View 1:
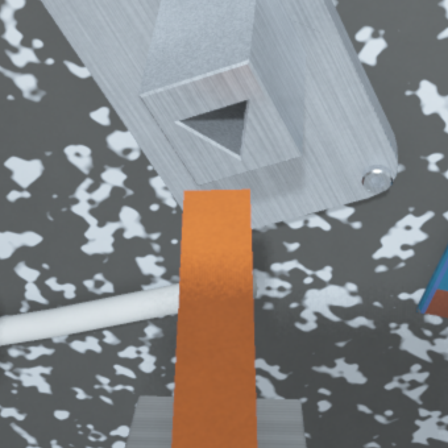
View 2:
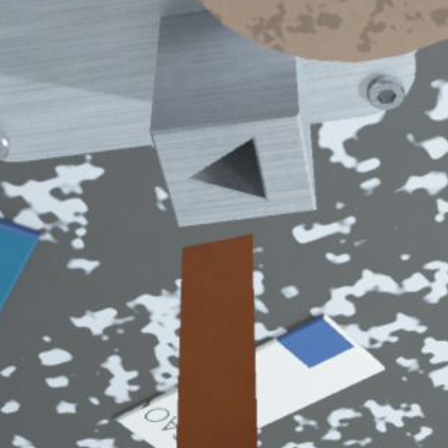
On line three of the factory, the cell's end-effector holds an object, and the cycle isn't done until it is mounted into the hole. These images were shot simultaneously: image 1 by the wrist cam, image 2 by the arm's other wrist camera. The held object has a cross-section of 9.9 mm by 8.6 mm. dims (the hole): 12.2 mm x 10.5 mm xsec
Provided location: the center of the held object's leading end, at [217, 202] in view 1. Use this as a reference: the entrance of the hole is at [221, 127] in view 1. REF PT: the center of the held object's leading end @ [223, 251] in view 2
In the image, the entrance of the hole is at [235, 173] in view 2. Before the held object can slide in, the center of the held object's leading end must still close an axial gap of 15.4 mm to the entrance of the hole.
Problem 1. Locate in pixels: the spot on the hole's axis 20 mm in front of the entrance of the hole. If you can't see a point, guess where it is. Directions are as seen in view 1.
[209, 216]
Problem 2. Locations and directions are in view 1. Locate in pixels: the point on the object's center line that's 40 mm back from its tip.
[215, 430]
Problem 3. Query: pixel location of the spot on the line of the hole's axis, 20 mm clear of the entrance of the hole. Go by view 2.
[235, 274]
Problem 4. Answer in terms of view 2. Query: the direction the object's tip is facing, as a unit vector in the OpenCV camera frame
[-0.04, -0.72, 0.69]
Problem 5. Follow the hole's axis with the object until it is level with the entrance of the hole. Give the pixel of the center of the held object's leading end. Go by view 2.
[224, 175]
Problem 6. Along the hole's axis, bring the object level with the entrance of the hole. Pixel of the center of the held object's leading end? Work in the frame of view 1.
[226, 135]
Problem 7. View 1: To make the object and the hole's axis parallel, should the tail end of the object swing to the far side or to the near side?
far side
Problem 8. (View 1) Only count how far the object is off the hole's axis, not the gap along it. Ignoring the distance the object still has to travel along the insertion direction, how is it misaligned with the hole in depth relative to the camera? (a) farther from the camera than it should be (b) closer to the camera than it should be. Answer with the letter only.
a
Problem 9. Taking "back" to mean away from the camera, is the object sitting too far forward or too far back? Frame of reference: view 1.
too far back
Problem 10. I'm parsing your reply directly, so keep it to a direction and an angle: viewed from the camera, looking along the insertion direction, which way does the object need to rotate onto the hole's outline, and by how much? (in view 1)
counterclockwise 24°
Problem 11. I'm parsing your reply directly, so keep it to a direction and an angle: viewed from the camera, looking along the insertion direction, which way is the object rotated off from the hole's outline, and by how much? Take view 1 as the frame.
clockwise 24°
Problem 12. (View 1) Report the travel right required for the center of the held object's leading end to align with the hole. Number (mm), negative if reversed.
-0.9
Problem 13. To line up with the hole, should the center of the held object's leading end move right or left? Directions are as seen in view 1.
left
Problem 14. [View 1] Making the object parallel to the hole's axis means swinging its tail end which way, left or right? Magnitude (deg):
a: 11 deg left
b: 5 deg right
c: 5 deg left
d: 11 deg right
c
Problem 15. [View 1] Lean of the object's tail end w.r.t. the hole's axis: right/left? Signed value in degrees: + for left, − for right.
-5
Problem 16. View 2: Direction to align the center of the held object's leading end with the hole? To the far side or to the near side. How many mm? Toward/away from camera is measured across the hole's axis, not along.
near side, 0.3 mm
